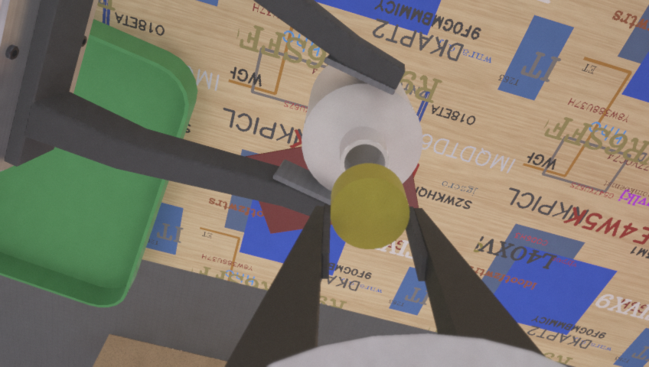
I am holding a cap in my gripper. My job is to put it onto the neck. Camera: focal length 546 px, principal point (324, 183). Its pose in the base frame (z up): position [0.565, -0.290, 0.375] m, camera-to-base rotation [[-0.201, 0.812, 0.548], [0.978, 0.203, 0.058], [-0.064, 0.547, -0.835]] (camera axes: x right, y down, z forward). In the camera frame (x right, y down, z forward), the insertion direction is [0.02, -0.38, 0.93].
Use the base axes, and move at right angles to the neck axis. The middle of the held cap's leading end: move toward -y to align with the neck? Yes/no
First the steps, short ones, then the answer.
Move to the right ≈ 0.4 mm, along [-0.34, 0.94, -0.07]
Move further from the camera ≈ -3.3 mm, along [0.92, 0.35, 0.18]
y: 0.4 × 0.94 + -3.3 × 0.35 = -0.8 mm
Answer: Yes

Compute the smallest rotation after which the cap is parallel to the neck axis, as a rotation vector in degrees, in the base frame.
[0, 0, 0]

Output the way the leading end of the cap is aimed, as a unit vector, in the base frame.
[0.20, 0.00, -0.98]

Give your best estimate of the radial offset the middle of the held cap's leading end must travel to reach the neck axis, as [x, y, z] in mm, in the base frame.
[-3.1, -0.8, -0.6]

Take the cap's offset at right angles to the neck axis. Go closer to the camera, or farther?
Closer.

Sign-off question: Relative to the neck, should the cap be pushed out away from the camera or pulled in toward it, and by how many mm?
In toward the camera, 3.3 mm
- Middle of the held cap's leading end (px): (367, 197)
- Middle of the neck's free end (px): (364, 163)
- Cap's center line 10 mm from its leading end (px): (369, 211)
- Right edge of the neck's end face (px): (389, 160)
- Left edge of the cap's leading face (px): (331, 201)
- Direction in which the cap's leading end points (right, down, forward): [0.02, -0.38, 0.93]
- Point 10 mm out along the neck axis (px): (366, 174)
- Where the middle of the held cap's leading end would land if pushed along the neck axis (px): (364, 173)
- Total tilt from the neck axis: 0 degrees
